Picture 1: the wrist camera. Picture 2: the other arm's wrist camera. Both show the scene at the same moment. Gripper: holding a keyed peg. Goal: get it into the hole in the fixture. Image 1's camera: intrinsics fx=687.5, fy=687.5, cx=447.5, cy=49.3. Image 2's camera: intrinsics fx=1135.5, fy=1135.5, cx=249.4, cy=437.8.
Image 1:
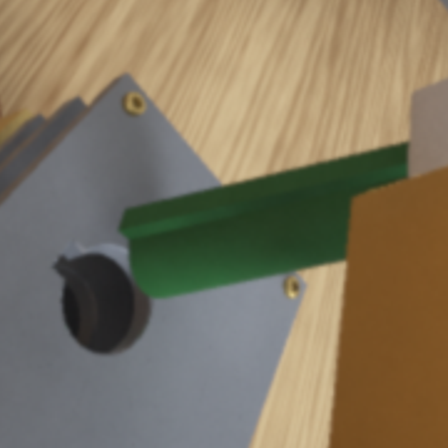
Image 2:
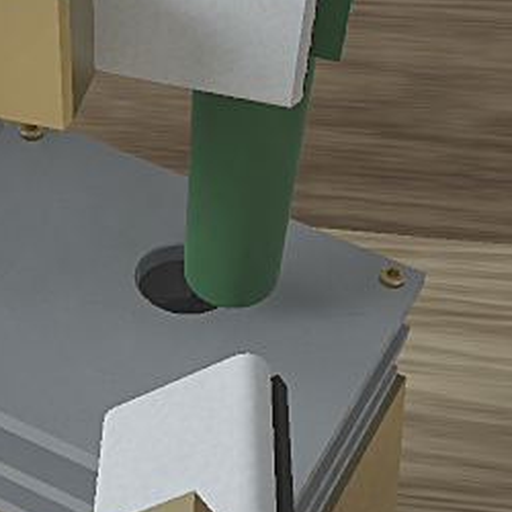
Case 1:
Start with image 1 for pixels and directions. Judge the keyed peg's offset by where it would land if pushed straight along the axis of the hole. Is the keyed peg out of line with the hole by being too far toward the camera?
No
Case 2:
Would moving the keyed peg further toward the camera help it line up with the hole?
Yes
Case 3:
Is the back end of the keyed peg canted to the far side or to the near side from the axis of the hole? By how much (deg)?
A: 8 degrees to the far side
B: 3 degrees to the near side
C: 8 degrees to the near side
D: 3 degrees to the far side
A
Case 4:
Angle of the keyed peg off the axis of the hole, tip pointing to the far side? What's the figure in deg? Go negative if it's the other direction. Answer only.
-8
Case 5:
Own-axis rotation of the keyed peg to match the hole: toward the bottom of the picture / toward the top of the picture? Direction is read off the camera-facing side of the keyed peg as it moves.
Up
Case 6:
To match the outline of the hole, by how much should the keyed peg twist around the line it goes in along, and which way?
Clockwise, 16°.
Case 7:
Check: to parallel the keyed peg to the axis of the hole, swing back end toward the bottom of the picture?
No
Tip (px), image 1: (159,250)
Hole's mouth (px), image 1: (110,298)
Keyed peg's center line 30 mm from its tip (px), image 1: (299,219)
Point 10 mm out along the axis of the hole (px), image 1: (149,285)
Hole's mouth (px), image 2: (186,277)
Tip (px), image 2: (231,268)
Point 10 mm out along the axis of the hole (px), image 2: (189,238)
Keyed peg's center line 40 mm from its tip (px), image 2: (248,117)
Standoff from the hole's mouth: 7 mm
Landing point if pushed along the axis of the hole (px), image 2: (228,294)
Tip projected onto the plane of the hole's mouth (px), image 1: (134,259)
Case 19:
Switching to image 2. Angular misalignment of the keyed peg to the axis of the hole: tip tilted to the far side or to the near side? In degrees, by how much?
Far side, 10 degrees
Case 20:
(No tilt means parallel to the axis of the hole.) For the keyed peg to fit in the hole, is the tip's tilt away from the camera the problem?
Yes
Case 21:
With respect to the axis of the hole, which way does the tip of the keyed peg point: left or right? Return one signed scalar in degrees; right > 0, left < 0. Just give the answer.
0
